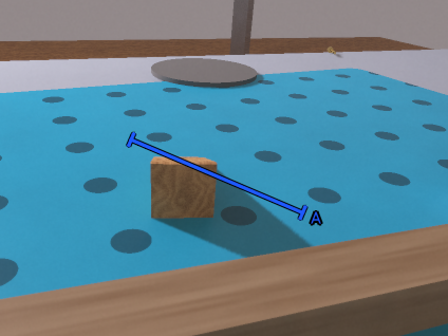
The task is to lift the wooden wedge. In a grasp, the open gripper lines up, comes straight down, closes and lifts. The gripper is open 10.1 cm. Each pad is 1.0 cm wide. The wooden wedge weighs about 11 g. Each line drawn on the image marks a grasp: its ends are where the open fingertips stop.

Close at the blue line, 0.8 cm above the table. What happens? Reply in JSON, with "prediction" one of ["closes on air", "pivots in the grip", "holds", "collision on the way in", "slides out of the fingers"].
{"prediction": "slides out of the fingers"}
